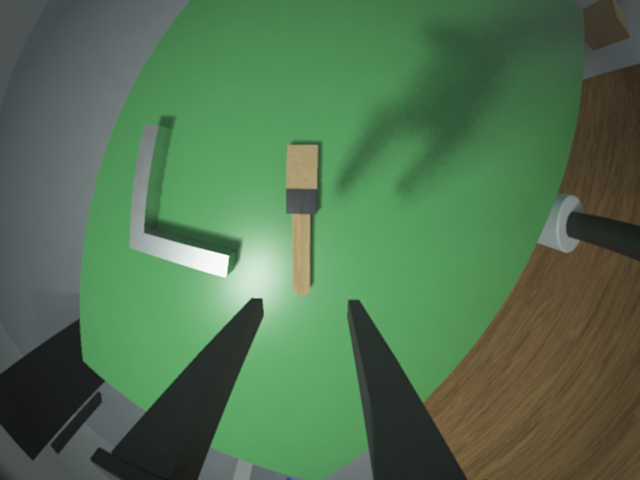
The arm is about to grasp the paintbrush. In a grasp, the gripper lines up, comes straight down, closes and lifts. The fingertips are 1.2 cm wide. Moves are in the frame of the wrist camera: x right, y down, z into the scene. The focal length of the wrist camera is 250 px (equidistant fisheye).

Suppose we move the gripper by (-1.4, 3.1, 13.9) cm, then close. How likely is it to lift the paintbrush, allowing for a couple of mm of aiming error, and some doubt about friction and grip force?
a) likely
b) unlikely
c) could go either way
b

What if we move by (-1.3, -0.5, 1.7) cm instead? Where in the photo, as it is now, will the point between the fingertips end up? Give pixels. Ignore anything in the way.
(286, 292)

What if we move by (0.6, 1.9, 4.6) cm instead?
(316, 315)

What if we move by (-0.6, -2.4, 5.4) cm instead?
(301, 259)

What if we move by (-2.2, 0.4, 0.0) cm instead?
(268, 312)

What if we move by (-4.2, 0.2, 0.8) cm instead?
(240, 304)

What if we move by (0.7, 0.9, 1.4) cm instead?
(316, 314)

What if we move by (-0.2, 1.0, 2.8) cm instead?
(303, 310)

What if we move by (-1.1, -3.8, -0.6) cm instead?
(284, 243)
